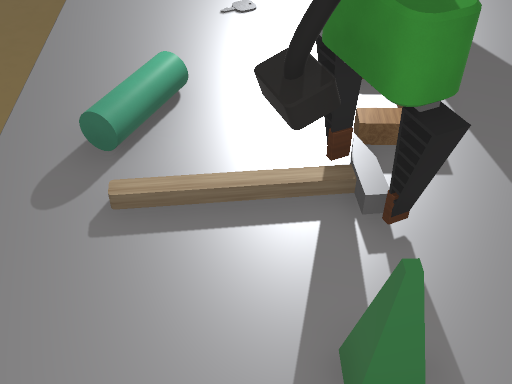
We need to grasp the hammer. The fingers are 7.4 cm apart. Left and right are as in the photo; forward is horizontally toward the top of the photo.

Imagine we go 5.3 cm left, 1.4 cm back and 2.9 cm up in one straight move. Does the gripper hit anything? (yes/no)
no
